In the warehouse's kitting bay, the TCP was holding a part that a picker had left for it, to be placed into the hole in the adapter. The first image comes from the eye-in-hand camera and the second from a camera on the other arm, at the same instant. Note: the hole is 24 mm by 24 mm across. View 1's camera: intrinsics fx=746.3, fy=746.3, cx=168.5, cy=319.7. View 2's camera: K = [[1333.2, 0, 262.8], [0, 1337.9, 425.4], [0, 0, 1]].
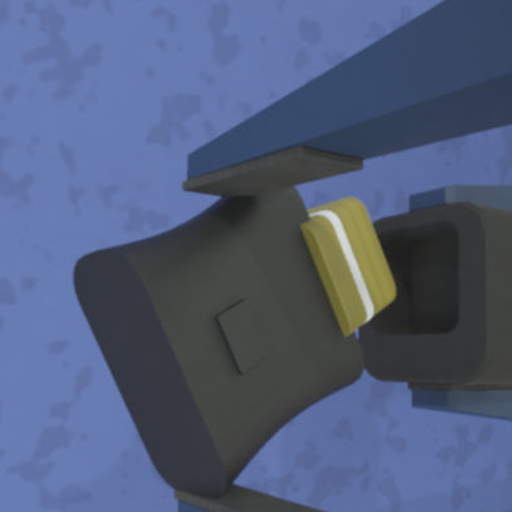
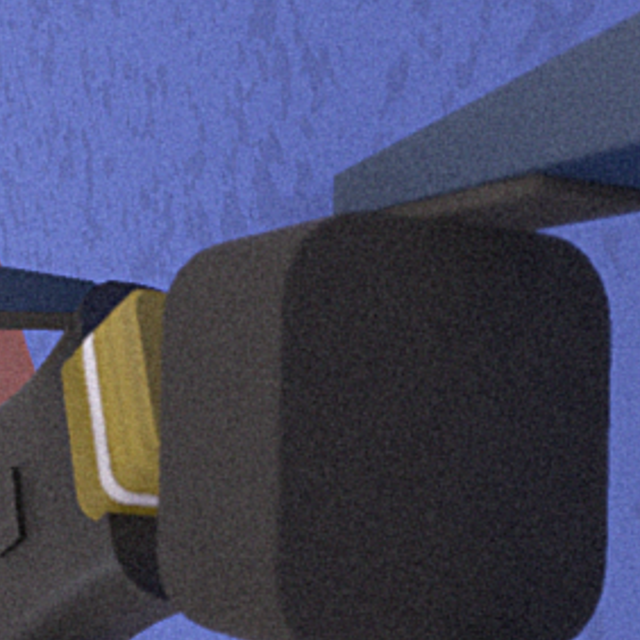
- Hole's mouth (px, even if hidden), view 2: (325, 405)
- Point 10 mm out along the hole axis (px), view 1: (380, 277)
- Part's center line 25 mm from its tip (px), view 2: (122, 468)

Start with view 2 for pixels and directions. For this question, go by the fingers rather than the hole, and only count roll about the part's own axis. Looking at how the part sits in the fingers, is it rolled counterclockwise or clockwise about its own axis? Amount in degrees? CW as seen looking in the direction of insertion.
8° counterclockwise
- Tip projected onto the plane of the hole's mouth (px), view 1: (411, 265)

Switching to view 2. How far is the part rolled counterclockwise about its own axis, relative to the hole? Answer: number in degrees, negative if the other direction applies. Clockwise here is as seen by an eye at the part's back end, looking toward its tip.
4
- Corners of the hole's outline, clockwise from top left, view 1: (369, 234), (458, 217), (459, 333), (370, 336)
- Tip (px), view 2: (223, 379)
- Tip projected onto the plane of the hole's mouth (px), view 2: (327, 373)
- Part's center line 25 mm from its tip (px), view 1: (262, 305)
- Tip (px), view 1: (336, 257)

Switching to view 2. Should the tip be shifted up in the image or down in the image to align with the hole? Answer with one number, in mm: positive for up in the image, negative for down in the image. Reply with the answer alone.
-3

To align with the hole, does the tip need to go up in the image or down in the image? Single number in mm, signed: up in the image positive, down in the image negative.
-3
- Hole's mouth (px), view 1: (411, 280)

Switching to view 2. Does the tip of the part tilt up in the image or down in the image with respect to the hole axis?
Up

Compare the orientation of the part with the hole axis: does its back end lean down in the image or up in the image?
Down

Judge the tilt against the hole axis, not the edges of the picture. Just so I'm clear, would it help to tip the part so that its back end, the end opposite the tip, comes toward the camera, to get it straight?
No

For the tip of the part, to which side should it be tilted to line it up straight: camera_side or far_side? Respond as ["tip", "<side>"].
["tip", "camera_side"]

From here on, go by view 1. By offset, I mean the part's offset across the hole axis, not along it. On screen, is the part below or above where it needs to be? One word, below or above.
above

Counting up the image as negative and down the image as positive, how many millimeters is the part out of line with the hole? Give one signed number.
-3 mm
